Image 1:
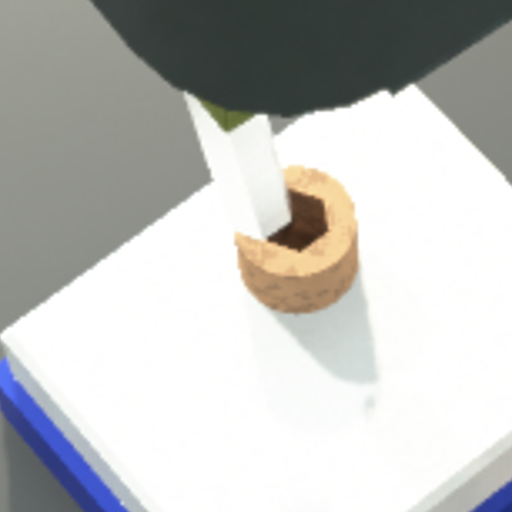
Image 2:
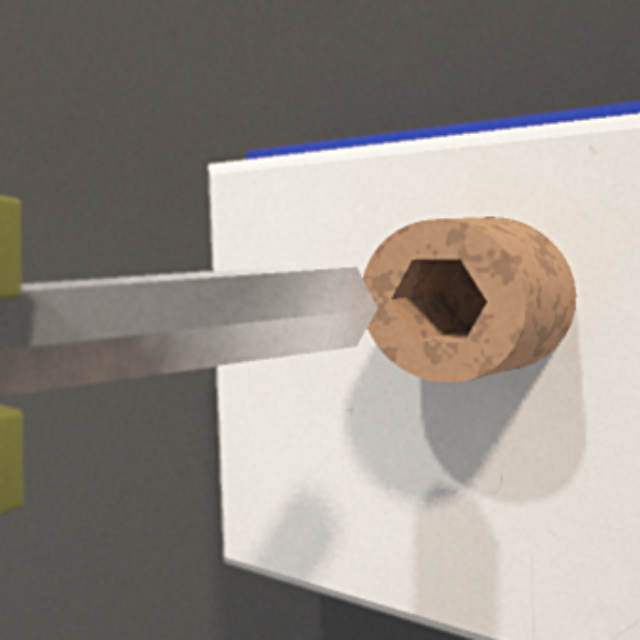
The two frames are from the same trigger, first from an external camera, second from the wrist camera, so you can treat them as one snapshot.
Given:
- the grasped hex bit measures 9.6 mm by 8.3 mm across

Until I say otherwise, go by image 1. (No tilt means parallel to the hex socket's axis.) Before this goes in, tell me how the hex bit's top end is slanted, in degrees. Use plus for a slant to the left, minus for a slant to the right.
+5°
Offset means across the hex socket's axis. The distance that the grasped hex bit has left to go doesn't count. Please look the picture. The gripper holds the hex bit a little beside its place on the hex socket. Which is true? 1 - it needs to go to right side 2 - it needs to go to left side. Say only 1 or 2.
1
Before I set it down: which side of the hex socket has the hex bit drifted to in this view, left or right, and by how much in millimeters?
Left, 5 millimeters
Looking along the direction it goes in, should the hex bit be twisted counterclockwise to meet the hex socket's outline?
Yes.
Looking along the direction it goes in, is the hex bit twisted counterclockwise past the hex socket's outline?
No.
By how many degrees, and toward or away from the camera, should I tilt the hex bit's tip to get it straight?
3 degrees, toward the camera.
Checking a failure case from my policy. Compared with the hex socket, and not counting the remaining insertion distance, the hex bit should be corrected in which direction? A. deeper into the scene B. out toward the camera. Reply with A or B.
A
